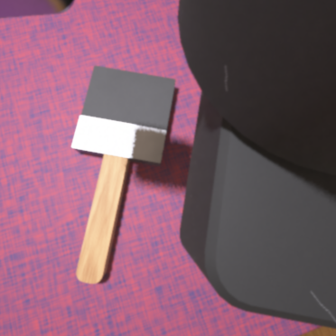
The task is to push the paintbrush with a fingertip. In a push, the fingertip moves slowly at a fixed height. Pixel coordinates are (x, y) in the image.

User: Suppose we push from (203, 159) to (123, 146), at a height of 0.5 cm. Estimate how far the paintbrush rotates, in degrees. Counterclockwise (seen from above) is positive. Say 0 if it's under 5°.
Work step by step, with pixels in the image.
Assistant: In the image, it goes mostly left.
The center of mass is at (120, 144).
The push's line passes through the center of mass.
Pushing left, through the center of mass, slides it with almost no turn.
Answer: 0
